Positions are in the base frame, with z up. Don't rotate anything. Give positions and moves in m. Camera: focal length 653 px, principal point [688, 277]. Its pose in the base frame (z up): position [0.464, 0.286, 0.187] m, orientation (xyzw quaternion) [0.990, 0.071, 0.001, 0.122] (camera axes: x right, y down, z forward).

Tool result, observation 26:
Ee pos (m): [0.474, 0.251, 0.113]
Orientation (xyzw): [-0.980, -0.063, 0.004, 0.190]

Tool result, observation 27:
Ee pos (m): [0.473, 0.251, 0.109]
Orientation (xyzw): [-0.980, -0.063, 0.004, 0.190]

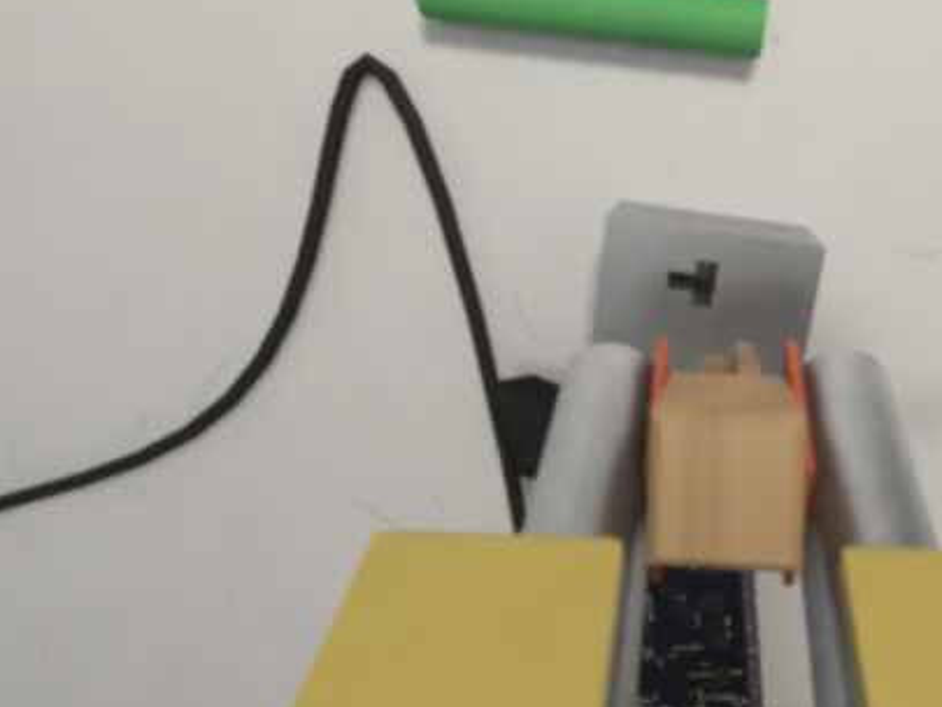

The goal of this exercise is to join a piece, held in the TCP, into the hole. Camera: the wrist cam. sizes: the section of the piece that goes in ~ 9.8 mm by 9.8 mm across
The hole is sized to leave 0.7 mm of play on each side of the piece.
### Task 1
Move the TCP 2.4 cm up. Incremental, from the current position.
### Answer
[0.000, 0.000, 0.024]
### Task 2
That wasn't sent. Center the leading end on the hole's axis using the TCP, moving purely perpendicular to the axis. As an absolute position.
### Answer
[0.463, 0.262, 0.109]
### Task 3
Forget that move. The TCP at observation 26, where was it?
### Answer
[0.474, 0.251, 0.113]
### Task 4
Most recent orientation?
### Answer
[-0.980, -0.063, 0.004, 0.190]
